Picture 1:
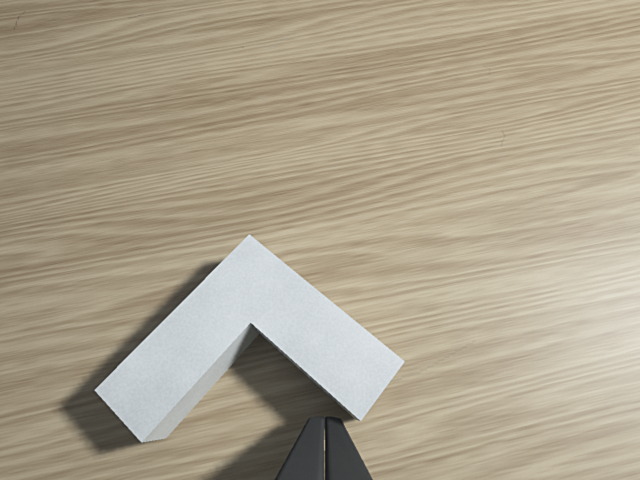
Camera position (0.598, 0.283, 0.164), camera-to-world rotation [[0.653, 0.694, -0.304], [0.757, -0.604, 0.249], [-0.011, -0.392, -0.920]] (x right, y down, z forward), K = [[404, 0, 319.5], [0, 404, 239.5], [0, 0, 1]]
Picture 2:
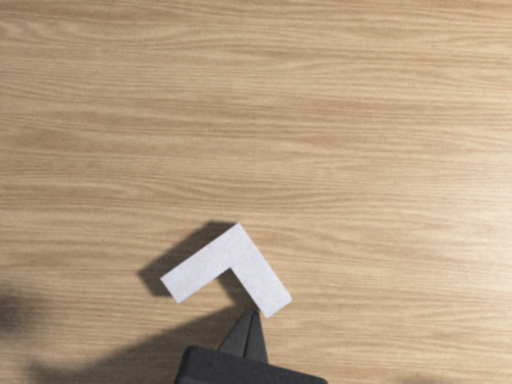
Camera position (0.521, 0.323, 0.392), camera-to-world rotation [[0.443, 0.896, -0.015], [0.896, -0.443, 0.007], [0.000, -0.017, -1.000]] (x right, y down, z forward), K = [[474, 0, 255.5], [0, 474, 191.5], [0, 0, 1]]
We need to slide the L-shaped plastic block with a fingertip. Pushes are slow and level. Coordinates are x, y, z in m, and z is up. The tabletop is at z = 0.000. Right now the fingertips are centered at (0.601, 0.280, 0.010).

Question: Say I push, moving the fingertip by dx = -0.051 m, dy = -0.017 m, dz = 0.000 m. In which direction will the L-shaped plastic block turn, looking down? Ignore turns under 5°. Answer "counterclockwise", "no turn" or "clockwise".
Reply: clockwise

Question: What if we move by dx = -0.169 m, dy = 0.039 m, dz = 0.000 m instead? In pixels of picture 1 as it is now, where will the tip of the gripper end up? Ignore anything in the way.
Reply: (161, 85)
